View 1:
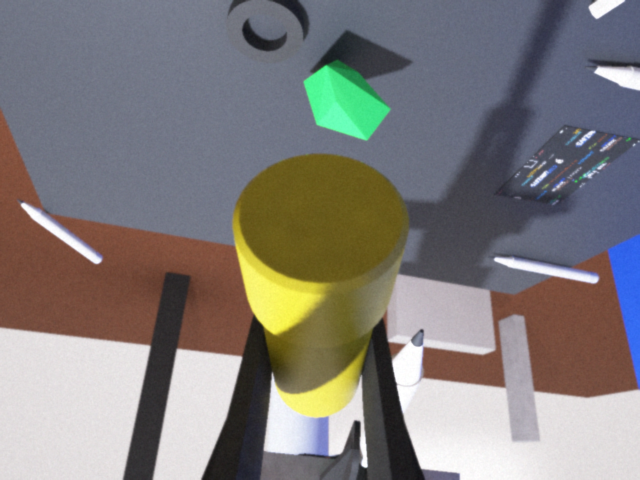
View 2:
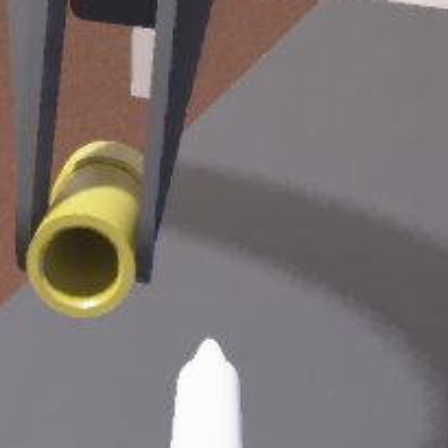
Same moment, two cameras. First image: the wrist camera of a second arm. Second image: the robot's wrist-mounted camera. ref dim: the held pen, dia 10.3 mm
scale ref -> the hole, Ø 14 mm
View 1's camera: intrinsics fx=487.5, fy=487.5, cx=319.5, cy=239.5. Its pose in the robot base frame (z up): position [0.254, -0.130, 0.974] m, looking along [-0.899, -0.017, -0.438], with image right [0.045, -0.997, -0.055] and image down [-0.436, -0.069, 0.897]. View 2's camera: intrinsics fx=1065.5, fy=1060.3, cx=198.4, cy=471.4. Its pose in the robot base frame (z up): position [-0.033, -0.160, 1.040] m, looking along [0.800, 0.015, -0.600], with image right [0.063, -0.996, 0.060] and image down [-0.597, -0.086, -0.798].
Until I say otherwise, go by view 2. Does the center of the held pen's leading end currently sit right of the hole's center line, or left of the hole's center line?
right

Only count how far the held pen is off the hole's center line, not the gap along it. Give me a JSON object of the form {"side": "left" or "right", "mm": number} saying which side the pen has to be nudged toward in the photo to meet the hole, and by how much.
{"side": "left", "mm": 26}

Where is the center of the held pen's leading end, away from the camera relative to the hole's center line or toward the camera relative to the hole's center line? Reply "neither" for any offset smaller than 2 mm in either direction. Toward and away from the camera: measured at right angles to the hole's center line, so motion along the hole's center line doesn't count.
away

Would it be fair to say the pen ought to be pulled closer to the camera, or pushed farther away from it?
pulled

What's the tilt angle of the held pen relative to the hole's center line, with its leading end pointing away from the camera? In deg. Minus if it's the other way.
+1
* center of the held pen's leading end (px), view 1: (421, 330)
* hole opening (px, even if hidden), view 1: (316, 372)
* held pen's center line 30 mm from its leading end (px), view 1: (401, 376)
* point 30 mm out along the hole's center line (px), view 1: (315, 410)
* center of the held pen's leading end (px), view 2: (210, 336)
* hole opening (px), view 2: (80, 266)
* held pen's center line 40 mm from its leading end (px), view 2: (207, 423)
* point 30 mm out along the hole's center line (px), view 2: (58, 324)
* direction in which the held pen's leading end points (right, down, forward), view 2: [0.02, -0.45, 0.89]
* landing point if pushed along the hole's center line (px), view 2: (210, 336)
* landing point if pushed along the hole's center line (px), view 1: (421, 330)
